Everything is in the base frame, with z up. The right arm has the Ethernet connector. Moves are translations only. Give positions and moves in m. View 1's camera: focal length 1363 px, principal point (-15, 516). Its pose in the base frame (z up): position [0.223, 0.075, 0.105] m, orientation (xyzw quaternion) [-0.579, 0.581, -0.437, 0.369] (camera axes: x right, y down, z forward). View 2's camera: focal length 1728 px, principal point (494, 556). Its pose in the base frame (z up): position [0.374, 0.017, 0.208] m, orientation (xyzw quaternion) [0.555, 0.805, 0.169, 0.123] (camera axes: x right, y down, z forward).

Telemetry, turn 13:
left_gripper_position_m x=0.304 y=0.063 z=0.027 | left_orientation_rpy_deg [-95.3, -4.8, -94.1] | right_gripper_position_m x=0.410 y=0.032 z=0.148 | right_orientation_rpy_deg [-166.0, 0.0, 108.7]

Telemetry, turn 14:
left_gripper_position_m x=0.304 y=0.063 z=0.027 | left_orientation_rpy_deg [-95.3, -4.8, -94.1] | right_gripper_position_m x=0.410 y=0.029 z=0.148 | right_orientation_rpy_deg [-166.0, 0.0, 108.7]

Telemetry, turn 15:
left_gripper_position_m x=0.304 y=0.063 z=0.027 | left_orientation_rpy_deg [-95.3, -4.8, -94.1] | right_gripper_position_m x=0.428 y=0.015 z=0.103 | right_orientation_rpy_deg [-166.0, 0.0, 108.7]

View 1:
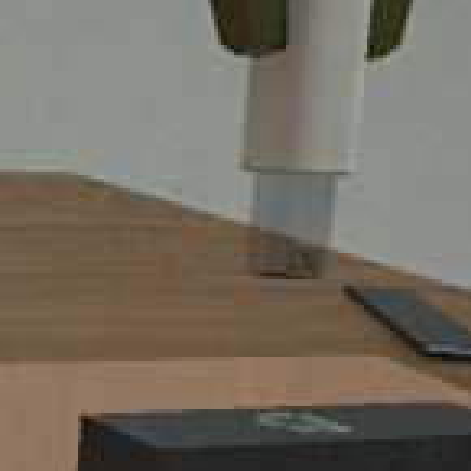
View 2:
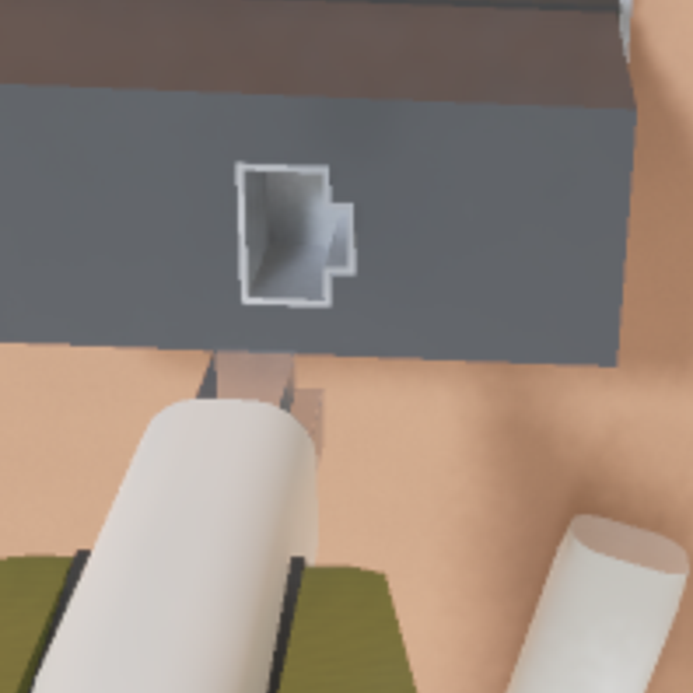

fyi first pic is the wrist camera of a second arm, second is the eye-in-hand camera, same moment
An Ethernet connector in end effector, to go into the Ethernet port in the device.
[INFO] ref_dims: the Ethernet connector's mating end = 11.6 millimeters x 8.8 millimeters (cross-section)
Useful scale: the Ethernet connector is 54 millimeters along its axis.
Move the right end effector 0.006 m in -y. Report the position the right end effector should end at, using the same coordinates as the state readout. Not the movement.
x=0.428 y=0.009 z=0.103
